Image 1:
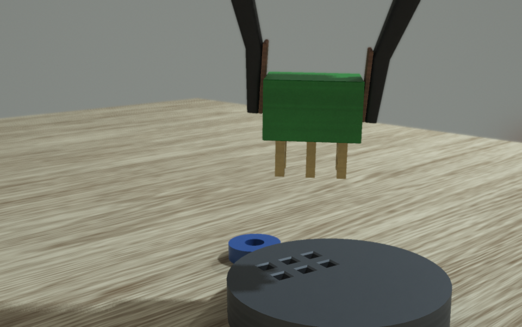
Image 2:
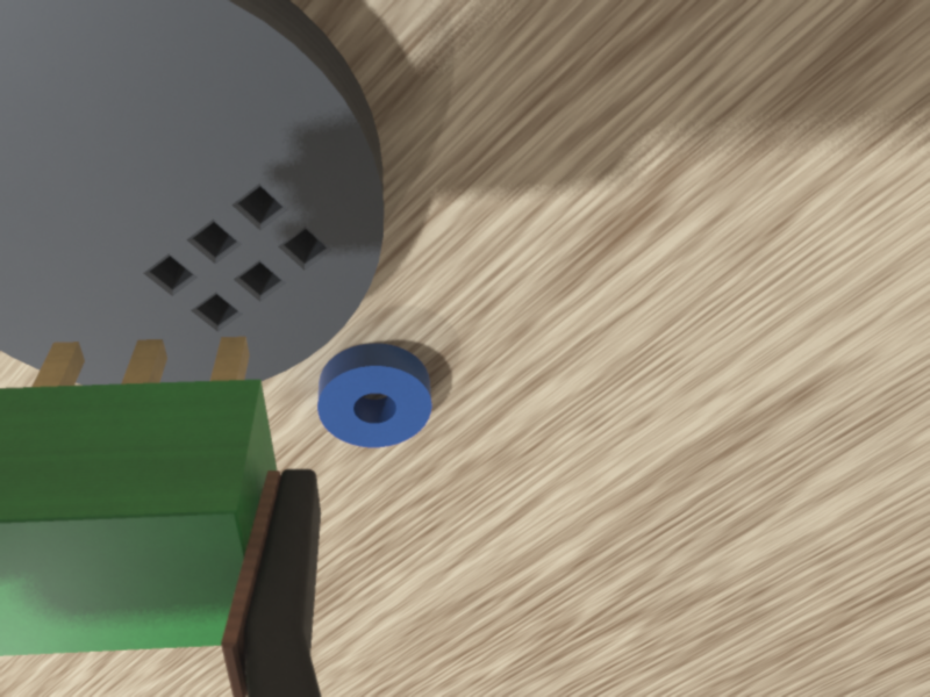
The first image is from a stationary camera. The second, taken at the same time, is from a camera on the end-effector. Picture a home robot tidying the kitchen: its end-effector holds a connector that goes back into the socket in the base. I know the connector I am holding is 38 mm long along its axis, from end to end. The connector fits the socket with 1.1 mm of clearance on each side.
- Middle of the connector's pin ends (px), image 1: [310, 172]
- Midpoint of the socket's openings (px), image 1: [297, 264]
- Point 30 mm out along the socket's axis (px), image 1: [297, 197]
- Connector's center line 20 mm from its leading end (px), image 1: [312, 123]
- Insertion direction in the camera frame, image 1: [0.01, 0.98, 0.22]
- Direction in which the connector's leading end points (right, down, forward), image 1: [-0.01, 0.96, 0.26]
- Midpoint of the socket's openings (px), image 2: [237, 261]
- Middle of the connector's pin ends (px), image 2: [161, 380]
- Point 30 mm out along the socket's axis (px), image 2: [218, 364]
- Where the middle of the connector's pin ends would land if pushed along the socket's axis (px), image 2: [200, 224]
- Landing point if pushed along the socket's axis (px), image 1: [309, 273]
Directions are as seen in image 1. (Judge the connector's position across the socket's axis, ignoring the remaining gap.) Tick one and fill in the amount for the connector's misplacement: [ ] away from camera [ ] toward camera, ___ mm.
Toward camera, 8.9 mm
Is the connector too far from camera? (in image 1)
No
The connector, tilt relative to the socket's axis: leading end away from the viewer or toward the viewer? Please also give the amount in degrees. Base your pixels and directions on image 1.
Away, 2°
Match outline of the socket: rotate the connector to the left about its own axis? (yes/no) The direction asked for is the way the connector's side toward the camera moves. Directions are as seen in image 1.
No
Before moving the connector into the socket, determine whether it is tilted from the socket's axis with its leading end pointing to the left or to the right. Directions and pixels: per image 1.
Left
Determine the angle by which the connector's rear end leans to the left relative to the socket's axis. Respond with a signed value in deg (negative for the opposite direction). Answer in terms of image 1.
-2
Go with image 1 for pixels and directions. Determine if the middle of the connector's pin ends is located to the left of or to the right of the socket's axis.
Right
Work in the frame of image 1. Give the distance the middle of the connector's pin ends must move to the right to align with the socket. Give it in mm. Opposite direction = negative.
-5.3
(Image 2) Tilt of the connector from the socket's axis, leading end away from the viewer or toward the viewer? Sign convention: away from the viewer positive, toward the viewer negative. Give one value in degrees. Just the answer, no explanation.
2
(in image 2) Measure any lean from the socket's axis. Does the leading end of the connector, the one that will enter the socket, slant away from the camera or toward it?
away
